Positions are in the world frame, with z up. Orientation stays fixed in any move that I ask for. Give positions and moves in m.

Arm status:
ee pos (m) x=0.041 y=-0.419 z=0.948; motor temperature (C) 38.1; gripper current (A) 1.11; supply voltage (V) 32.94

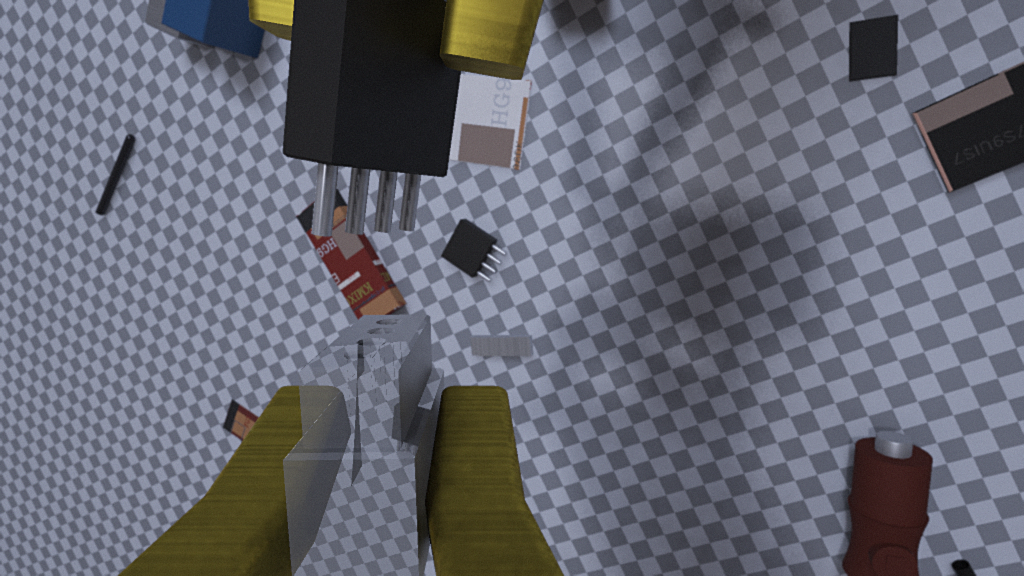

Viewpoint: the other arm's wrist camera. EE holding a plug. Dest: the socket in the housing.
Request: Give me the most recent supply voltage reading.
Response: 32.94 V
